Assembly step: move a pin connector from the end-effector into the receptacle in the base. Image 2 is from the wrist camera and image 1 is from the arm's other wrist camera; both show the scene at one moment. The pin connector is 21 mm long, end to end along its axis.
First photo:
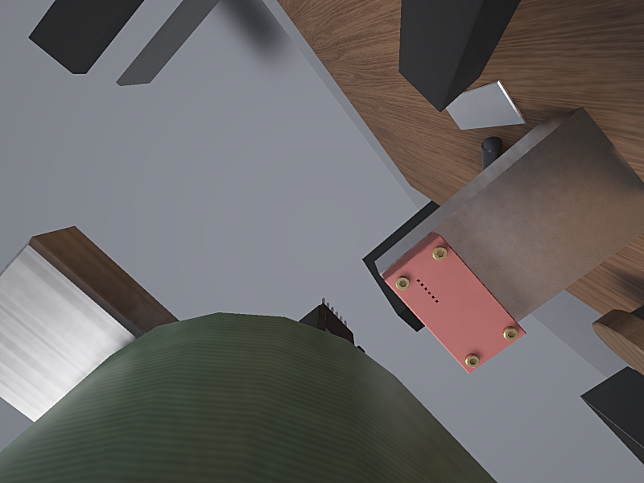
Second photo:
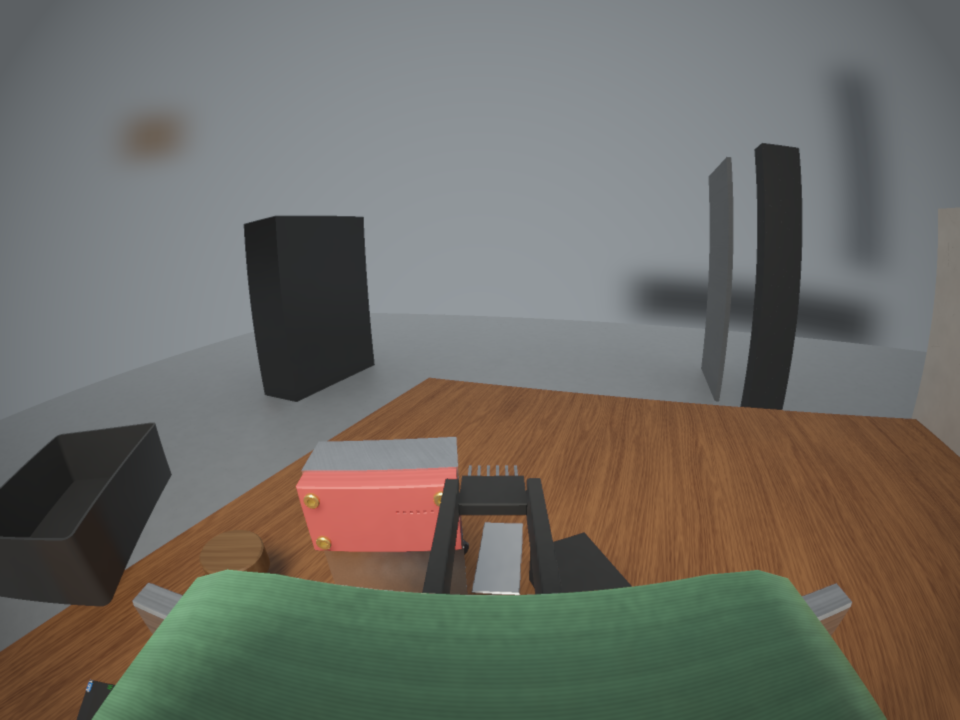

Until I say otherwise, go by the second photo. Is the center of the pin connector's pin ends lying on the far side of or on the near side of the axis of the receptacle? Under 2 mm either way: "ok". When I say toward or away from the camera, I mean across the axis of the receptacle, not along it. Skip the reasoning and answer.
near side

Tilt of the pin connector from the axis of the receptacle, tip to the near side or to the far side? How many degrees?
far side, 1°
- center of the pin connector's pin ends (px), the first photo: (334, 310)
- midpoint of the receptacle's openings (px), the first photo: (427, 290)
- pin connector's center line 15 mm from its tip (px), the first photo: (334, 332)
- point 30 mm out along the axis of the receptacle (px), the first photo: (451, 320)
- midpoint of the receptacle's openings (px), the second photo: (414, 512)
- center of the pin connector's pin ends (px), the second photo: (492, 466)
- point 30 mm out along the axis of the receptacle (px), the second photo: (409, 569)
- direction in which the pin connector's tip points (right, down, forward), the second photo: [0.03, -0.25, 0.97]
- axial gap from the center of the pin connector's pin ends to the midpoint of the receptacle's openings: 21.8 mm
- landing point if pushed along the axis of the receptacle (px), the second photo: (485, 433)
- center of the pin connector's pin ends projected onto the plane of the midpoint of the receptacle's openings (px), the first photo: (336, 290)

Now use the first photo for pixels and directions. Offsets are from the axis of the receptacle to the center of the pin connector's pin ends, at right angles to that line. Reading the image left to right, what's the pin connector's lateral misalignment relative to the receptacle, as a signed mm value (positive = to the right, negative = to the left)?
-38.8 mm

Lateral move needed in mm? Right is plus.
38.8 mm
